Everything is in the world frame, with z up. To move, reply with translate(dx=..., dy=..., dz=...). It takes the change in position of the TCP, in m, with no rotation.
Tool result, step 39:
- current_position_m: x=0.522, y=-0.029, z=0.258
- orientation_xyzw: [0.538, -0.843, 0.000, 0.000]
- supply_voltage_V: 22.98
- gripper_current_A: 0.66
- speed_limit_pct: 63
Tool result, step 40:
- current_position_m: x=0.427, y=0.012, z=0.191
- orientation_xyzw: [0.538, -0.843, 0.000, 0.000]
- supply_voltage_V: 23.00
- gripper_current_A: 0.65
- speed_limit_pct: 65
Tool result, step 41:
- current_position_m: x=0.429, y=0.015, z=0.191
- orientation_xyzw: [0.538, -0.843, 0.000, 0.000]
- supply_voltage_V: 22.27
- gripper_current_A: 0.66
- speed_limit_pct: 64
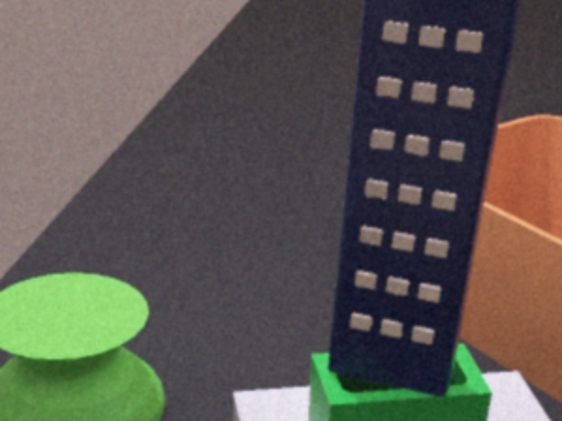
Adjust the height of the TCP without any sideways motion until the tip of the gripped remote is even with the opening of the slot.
translate(dx=0.000, dy=0.000, dz=-0.001)
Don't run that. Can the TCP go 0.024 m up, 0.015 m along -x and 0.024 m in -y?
translate(dx=-0.015, dy=-0.024, dz=0.024)
